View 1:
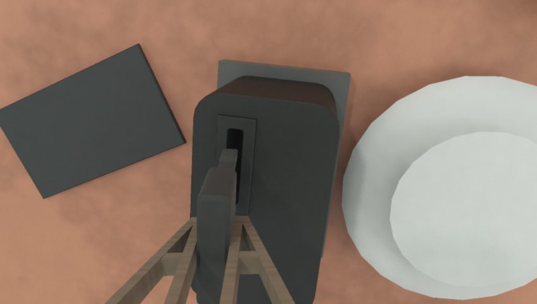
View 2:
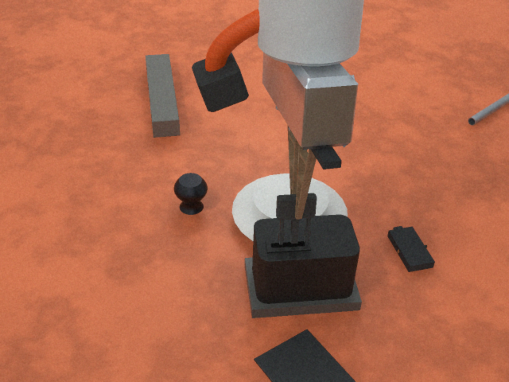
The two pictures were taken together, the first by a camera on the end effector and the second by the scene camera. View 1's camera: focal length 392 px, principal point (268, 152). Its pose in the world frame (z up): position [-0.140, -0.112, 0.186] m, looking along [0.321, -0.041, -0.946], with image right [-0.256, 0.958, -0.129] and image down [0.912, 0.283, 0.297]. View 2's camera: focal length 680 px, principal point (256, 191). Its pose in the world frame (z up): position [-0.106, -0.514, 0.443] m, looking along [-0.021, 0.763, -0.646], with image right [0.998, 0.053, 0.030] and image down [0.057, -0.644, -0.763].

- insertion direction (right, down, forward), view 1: [0.13, -0.30, 0.95]
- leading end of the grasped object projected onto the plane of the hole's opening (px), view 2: (293, 244)

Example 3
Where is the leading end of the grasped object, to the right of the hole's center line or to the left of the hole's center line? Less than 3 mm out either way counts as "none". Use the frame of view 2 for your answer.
right

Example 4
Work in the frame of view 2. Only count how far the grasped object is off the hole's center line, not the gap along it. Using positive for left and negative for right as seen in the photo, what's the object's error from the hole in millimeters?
-4.4 mm

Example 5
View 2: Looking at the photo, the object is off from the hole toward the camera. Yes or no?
No

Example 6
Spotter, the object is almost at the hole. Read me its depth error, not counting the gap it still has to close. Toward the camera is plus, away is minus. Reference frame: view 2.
-0.7 mm

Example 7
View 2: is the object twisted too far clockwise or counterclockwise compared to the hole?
counterclockwise

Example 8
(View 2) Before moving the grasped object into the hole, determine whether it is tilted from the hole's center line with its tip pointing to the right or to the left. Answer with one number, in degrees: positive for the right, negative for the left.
1
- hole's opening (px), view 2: (287, 244)
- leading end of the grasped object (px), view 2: (293, 242)
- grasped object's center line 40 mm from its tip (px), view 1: (214, 248)
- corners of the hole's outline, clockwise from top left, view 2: (270, 243), (304, 241), (305, 246), (271, 248)
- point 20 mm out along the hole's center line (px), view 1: (218, 190)
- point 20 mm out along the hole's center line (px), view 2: (289, 226)
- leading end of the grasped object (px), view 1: (229, 182)
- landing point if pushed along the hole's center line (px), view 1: (231, 179)
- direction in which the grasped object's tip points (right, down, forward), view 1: [0.00, -0.32, 0.95]

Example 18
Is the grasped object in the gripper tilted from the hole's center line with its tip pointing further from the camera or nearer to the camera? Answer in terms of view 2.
nearer

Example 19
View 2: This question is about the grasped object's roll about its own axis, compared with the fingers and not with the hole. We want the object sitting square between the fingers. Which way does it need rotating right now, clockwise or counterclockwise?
It needs rotating counterclockwise, by 5°.

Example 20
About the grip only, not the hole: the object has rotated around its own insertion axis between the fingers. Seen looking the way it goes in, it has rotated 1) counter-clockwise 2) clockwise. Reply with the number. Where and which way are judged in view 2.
2
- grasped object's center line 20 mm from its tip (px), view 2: (295, 221)
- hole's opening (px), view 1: (233, 167)

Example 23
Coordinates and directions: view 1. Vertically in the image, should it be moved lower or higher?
Higher

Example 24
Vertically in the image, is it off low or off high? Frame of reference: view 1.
Low
